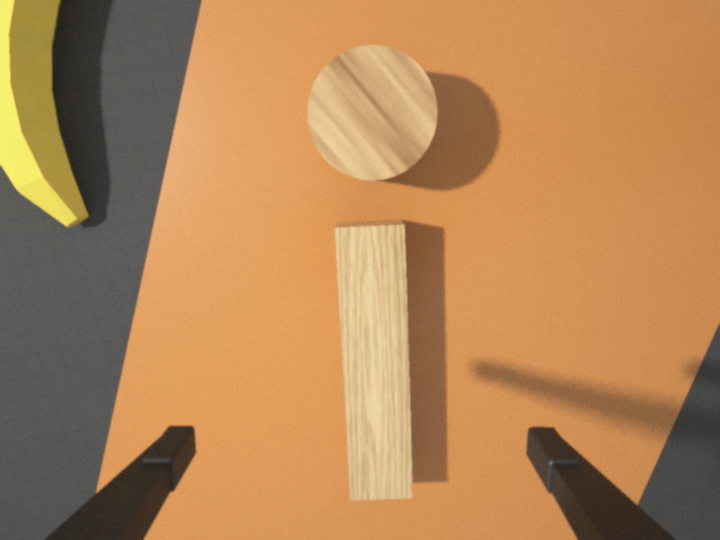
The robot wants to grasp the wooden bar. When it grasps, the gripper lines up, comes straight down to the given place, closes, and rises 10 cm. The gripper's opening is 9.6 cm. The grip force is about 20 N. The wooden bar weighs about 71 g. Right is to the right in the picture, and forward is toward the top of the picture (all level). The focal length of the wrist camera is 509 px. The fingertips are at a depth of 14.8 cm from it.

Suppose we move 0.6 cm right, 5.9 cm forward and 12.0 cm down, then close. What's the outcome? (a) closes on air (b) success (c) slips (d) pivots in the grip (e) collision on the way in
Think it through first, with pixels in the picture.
Open fingertips: [276, 207] and [469, 207]
Their height above the table: 0.8 cm
Way in: clear.
Between the pads: nothing. They close 0.3 cm to the side of it.
Answer: a

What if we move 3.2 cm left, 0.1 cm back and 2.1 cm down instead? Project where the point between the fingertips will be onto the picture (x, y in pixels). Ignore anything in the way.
[263, 409]
